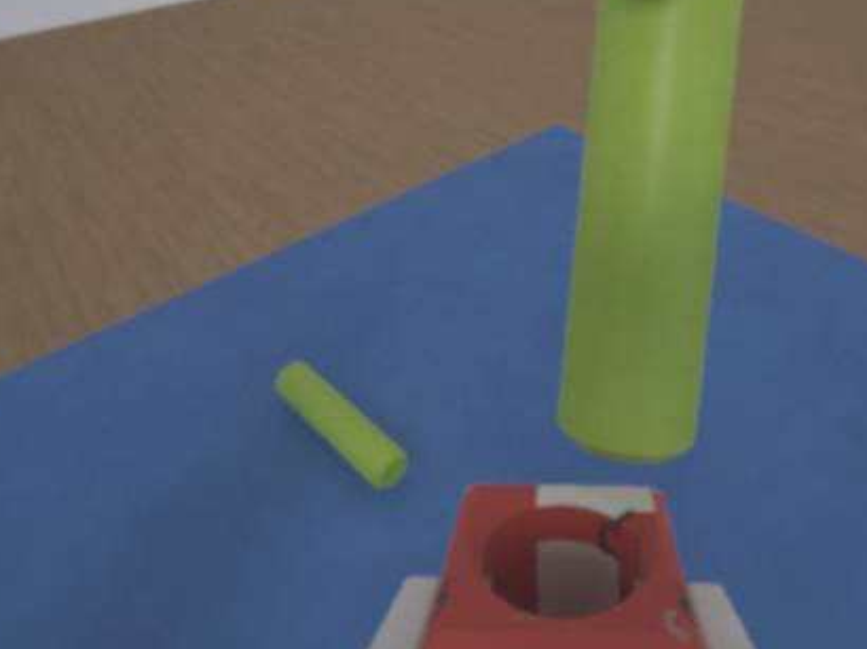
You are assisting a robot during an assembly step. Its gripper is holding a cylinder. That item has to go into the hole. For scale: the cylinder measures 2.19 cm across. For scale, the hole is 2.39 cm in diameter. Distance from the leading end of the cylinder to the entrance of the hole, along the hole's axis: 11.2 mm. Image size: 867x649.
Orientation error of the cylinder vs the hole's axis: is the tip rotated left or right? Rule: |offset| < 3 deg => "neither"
left

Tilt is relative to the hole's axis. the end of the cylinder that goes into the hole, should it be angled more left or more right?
right

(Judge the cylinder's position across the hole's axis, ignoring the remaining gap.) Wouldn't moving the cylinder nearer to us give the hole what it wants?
Yes

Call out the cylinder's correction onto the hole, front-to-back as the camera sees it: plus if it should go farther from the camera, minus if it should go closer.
-11.0 mm

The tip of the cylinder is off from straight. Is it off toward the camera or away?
toward
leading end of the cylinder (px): (624, 438)
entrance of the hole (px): (562, 544)
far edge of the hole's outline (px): (566, 495)
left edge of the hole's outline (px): (481, 539)
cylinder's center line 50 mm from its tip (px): (656, 126)
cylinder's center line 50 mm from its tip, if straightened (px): (629, 122)
